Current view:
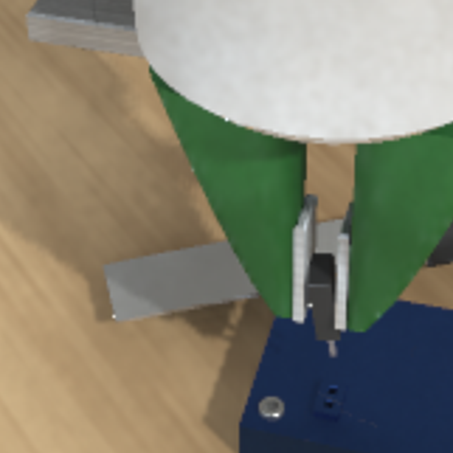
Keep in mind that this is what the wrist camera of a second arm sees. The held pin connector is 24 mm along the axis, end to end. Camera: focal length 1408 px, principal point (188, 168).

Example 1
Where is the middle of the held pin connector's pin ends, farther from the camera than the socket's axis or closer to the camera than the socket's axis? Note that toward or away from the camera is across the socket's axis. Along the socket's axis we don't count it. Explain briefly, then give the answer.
Tip at (333, 346), socket at (330, 396)
Gap along the axis ≈ 12.2 mm
Pushed straight in, it lands at (332, 384)
Its miss has a component of 12.5 px farther from the camera
Scale that way ≈ 3.87 px/mm
Offset = 12.5 / 3.87 = 3.2 mm
Answer: farther
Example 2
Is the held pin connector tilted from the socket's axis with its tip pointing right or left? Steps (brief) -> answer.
Tip at (333, 346)
20 mm back along its center line: (322, 283)
If it were straight, that would be at (336, 277)
The difference has a component of 13.0 px left
At about 5.29 px/mm, that's 13.0 / 5.29 = 2.5 mm
Its back end leans asin(2.5 / 20) = 7° that way, so its tip points right
Answer: right
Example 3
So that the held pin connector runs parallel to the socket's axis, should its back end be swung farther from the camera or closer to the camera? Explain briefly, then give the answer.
Tip at (333, 346)
20 mm back along its center line: (322, 283)
If it were straight, that would be at (336, 277)
The difference has a component of 5.0 px closer to the camera
At about 3.88 px/mm, that's 5.0 / 3.88 = 1.3 mm
Its back end leans asin(1.3 / 20) = 4° that way, so its tip points farther from the camera
Answer: farther
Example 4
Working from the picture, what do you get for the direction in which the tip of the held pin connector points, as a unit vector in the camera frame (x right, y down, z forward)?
[0.18, 0.69, 0.71]
